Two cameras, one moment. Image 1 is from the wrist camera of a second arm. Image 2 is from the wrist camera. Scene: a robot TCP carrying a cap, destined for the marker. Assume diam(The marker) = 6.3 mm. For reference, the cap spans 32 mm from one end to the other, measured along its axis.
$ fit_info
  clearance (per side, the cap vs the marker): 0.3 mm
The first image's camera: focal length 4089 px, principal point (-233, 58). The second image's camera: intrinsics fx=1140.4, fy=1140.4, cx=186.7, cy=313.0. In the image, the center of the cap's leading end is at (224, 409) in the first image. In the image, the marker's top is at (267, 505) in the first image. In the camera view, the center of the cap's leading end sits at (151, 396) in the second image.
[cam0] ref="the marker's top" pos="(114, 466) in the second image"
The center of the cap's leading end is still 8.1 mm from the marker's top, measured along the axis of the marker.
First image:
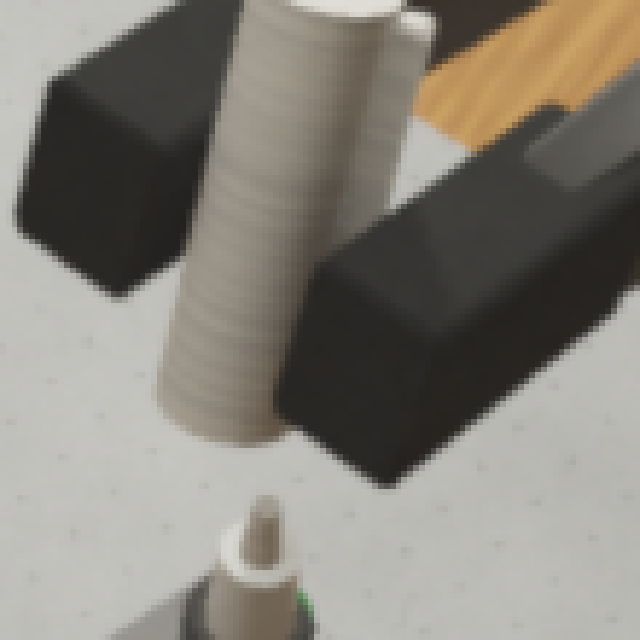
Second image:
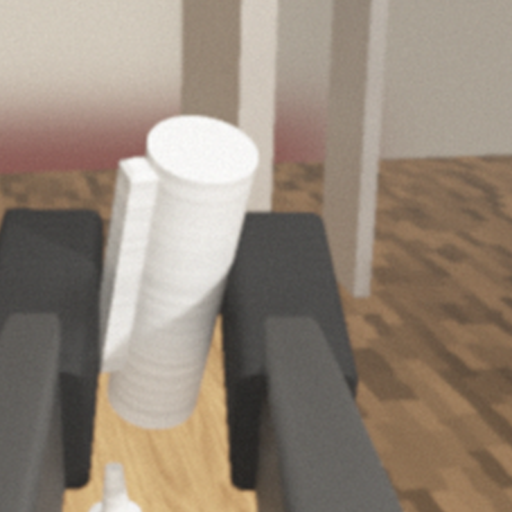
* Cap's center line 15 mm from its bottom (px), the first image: (271, 216)
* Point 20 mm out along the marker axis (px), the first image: (296, 332)
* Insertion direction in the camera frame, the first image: [0.00, 0.64, 0.77]
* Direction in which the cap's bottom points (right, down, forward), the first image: [-0.16, 0.88, 0.45]
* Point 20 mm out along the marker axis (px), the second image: (110, 293)
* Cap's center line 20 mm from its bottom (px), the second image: (181, 255)
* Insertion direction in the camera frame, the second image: [-0.01, 0.94, 0.35]
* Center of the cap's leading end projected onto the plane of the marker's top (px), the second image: (152, 463)
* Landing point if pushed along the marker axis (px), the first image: (214, 477)
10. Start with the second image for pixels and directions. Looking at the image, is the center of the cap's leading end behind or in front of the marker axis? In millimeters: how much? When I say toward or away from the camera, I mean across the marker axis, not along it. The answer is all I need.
1 mm behind
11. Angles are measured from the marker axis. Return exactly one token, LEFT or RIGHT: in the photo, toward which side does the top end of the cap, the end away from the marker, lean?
RIGHT
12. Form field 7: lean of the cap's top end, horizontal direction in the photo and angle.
Right, 7.8°
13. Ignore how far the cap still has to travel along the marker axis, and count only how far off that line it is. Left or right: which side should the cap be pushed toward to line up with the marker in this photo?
left
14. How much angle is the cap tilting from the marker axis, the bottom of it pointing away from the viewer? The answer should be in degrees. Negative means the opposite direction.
23.3
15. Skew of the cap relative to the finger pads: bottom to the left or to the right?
Left
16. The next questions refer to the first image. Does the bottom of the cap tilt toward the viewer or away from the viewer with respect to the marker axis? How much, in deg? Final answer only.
24.1 degrees toward
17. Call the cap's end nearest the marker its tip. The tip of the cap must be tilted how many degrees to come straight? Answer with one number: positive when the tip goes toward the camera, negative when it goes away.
-24.1°
